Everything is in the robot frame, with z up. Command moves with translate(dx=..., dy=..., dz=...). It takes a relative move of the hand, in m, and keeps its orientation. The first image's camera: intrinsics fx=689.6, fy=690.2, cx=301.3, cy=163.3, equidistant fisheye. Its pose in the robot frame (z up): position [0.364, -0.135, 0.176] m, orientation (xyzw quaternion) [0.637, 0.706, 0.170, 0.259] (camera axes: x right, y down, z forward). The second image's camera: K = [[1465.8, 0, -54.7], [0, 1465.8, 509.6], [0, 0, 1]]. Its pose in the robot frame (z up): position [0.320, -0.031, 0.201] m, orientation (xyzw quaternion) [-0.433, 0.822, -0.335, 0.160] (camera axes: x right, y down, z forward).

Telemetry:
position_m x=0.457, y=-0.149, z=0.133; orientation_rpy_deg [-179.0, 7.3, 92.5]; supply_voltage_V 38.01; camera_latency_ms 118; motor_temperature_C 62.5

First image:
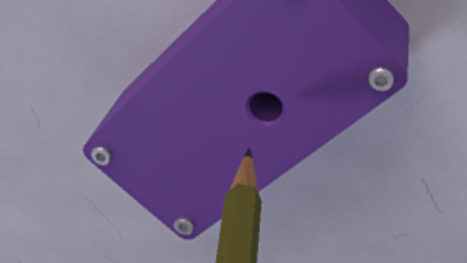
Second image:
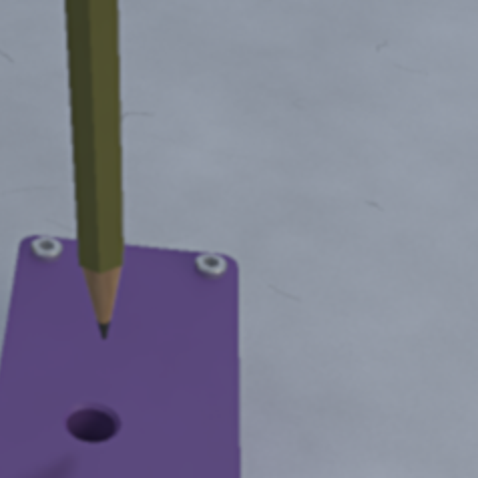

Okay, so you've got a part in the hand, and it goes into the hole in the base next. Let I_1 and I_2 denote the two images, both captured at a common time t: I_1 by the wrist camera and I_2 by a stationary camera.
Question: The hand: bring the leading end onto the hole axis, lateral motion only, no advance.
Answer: translate(dx=0.000, dy=0.000, dz=0.000)
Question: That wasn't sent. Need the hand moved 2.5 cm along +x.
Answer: translate(dx=0.025, dy=0.000, dz=0.000)
